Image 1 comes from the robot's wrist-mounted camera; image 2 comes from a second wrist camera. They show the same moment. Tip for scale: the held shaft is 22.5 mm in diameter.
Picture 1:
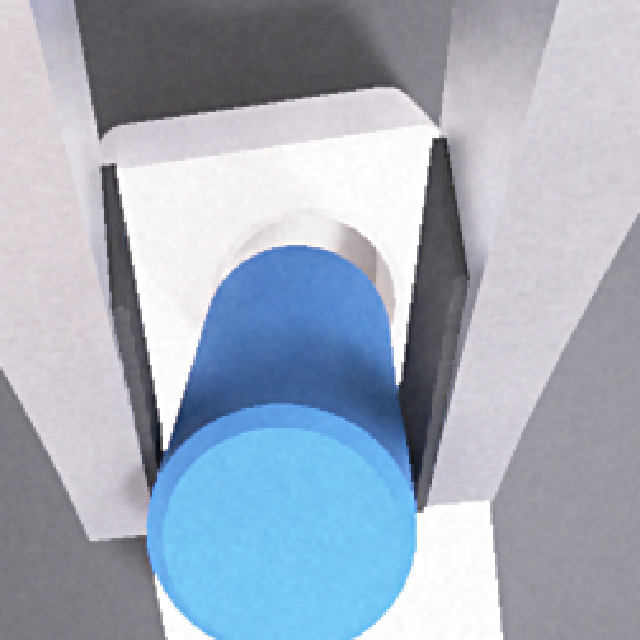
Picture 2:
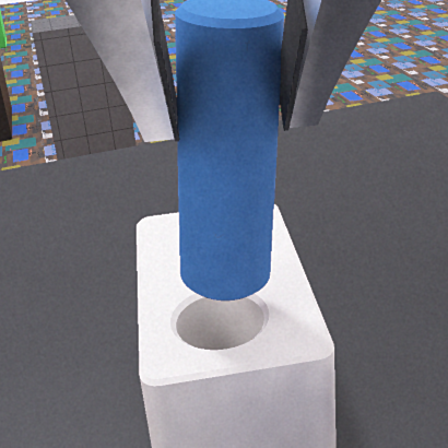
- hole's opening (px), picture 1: [308, 307]
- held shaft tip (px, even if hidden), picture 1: [297, 335]
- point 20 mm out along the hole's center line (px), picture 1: [322, 352]
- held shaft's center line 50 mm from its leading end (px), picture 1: [287, 470]
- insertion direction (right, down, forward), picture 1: [-0.10, -0.41, 0.91]
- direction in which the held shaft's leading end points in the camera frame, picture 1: [0.00, -0.38, 0.93]
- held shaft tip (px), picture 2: [225, 276]
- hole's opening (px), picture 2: [219, 316]
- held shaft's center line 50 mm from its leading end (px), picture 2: [228, 87]
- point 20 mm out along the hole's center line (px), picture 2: [212, 250]
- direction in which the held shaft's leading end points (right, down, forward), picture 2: [-0.03, 0.90, 0.44]
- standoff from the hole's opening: 12 mm
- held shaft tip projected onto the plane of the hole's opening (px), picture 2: [229, 315]
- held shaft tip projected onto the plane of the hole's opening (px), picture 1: [290, 309]

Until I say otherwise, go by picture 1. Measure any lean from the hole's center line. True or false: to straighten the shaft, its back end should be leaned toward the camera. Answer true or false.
false

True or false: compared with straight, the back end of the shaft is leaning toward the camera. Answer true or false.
true

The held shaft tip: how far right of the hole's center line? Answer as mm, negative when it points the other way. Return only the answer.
-2

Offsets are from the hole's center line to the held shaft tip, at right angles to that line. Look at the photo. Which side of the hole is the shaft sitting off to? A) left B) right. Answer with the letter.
A

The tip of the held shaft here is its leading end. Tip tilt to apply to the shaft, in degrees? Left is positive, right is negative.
+5°

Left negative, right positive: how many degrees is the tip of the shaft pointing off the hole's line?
5°
